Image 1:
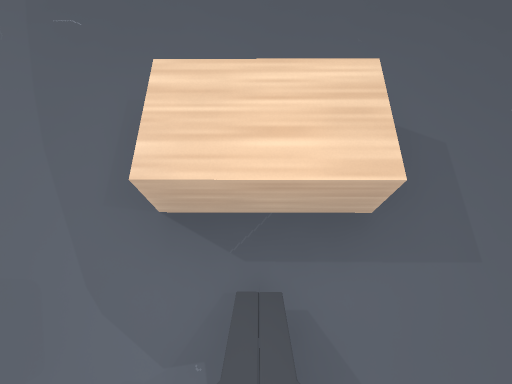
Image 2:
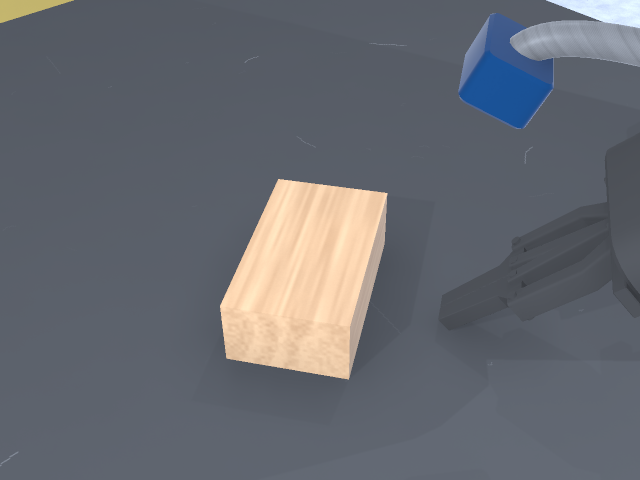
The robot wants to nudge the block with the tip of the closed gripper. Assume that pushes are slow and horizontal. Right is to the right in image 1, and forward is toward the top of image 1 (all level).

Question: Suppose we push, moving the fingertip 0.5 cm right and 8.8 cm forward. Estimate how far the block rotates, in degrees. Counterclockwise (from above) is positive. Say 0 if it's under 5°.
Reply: 0

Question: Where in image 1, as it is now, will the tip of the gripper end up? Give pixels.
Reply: [266, 126]

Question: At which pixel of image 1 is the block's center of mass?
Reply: [265, 138]

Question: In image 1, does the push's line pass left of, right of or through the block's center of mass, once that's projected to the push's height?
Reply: Through it

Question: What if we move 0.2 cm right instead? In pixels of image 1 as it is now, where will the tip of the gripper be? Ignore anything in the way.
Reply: [263, 299]

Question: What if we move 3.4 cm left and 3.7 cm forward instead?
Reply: [186, 216]
